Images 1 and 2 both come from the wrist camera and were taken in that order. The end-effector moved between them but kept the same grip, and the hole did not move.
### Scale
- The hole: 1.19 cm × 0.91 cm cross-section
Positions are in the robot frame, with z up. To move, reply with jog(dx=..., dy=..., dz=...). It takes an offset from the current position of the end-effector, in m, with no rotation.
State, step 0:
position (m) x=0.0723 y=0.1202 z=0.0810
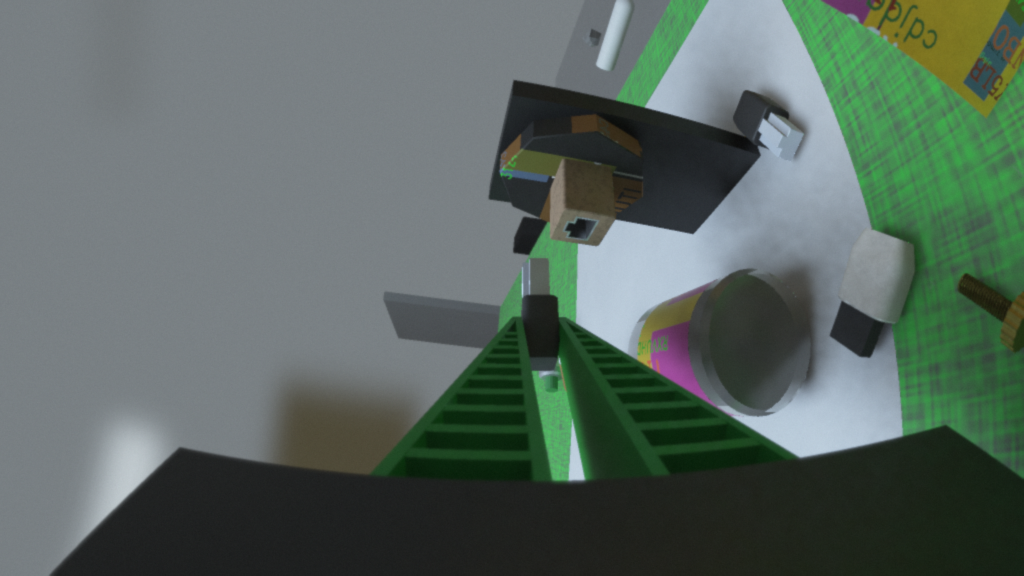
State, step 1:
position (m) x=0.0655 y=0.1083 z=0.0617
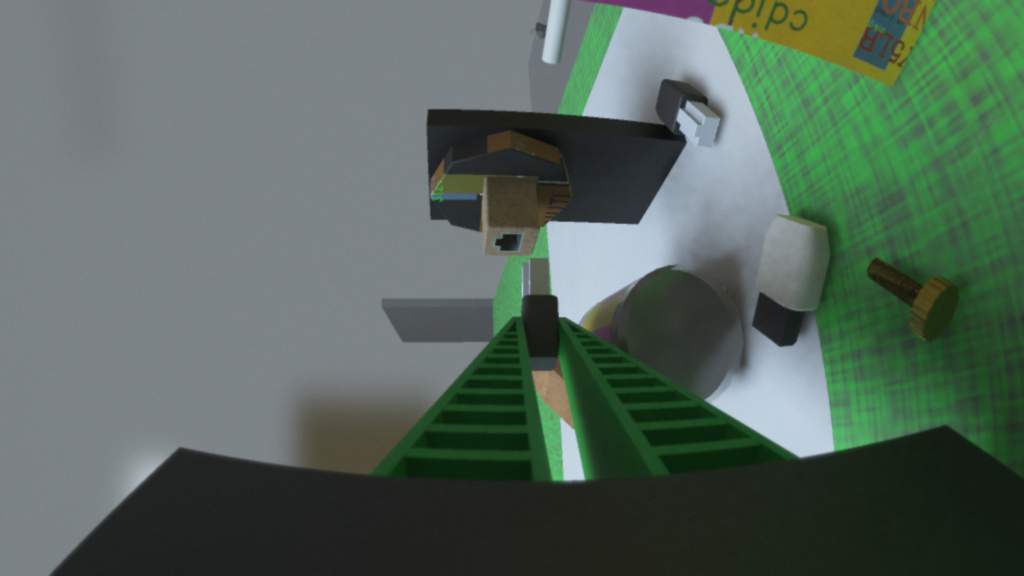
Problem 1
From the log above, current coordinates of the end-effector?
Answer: x=0.0655 y=0.1083 z=0.0617
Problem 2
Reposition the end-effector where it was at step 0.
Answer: jog(dx=0.0068, dy=0.0119, dz=0.0193)
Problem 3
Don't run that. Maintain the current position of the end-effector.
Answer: jog(dx=0.0000, dy=0.0000, dz=0.0000)
